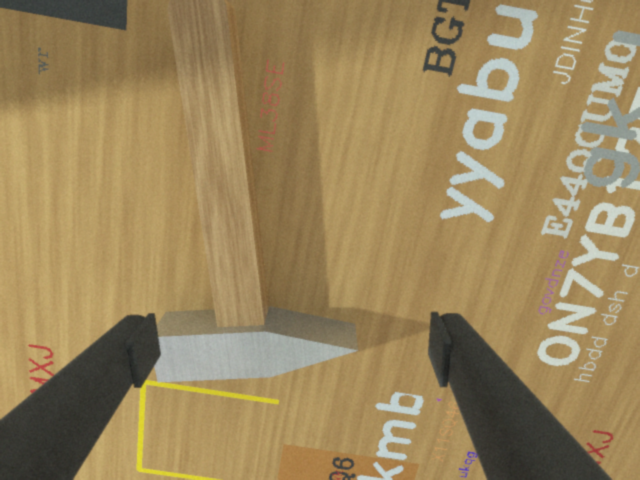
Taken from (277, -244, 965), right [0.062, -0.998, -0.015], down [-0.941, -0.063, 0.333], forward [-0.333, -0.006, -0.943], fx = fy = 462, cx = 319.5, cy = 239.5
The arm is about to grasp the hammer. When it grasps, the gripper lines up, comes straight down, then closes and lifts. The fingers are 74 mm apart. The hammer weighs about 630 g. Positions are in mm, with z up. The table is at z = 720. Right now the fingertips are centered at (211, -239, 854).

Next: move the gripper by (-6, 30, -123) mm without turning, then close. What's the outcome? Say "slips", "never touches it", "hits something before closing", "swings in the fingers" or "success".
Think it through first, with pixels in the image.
Open fingertips: (183, 218) and (322, 217)
Their height above the table: 11 mm
Way in: clear.
The fingers overlap it by 11 mm from their tips.
Width at the pads: 26 mm
Once gripped, the pads press on it about 5° from head-on.
Weight: about 630 g
Center of mass: (238, 329), 65 mm horizontally from the middle of where it's gripped
That's more twist than the pads can resist.
Answer: swings in the fingers

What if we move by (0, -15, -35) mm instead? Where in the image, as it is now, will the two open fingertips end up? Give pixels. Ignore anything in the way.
(237, 283) and (451, 281)

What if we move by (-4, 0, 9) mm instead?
(147, 365) and (434, 364)

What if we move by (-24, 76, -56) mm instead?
(22, 301) and (203, 300)

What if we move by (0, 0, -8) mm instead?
(167, 318) and (423, 317)
